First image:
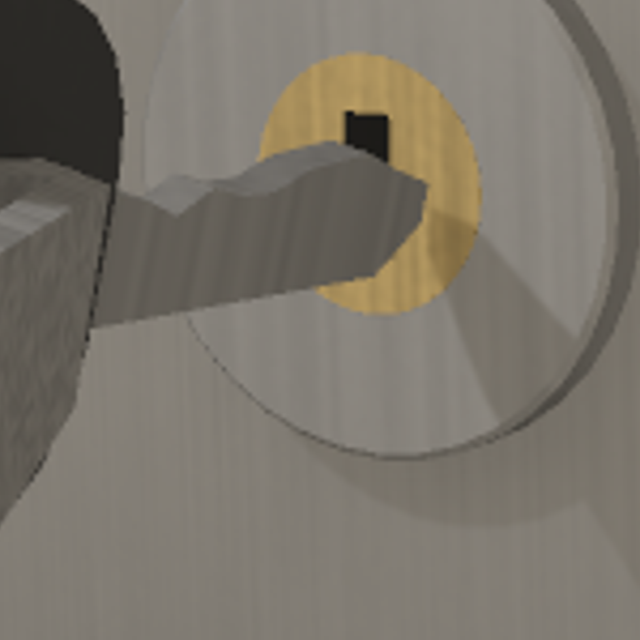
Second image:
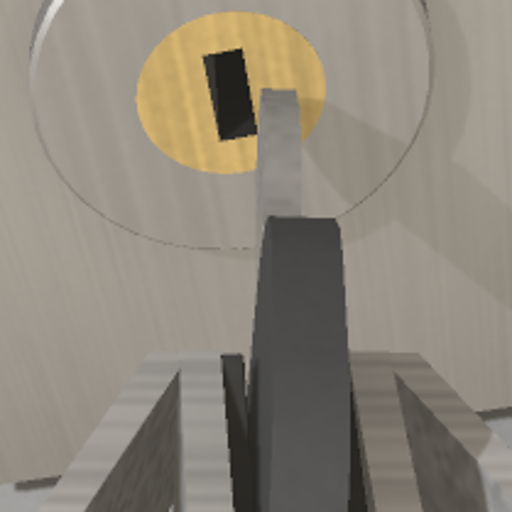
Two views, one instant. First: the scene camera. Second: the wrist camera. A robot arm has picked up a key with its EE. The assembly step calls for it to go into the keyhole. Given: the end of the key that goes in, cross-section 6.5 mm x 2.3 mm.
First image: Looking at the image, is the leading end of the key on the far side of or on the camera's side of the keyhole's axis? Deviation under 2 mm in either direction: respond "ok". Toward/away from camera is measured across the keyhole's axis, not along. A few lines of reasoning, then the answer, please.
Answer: The first image: leading end at (405, 196), keyhole at (368, 184)
The second image: leading end at (277, 102), keyhole at (230, 95)
Let g be the gap along the axis, d the offset away from the first image's camera, and s the offset downward in the first image
s ≈ 1.0 mm
In the first image it looks -1.5 mm out along the axis: 0.57 g + 0.82 d = -1.5
In the second image it looks 3.0 mm across the axis (right is positive): -0.92 d + 0.4 s = 3.0
Solving: g = 1.4 mm, d = -2.8 mm
Final answer: Camera's side
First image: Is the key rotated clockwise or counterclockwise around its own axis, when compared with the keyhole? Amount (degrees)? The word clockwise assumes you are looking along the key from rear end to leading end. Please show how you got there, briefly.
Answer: Across its leading end, its midline runs from (401, 216) to (409, 176)
Matched to the keyhole, that would run from (405, 217) to (405, 175)
So it's rolled about 13° clockwise
Final answer: 13° clockwise
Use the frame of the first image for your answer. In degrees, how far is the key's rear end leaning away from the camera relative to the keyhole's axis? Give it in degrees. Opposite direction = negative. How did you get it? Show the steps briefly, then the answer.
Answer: Leading end at (405, 196)
20 mm back along its center line: (139, 239)
If it were straight, that would be at (156, 273)
The difference has a component of 7.8 px away from the camera
At about 18.57 px/mm, that's 7.8 / 18.57 = 0.4 mm
Its rear end leans asin(0.4 / 20) = 1° that way, so its leading end points towards the camera
Final answer: 1
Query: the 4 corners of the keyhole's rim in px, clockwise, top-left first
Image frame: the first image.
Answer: (342, 111), (389, 114), (394, 257), (347, 253)
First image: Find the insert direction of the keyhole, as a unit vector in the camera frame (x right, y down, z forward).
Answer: [0.50, -0.12, 0.86]
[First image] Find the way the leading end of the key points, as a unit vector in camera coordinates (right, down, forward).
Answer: [0.54, -0.05, 0.84]
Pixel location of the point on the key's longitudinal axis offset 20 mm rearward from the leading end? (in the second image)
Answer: (280, 293)
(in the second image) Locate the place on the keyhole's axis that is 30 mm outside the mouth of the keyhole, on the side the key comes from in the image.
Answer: (256, 422)
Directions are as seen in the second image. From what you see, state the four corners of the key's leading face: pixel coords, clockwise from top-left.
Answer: (260, 88), (296, 89), (293, 116), (258, 114)
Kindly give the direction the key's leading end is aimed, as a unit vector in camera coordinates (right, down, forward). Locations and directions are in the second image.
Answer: [0.06, -0.75, 0.66]
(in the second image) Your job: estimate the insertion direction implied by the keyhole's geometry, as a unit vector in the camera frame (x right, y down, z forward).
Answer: [0.00, -0.79, 0.62]
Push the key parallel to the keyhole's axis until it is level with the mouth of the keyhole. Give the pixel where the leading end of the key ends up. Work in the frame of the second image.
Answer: (275, 89)
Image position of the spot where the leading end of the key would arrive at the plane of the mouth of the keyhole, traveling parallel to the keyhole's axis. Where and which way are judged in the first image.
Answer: (422, 191)
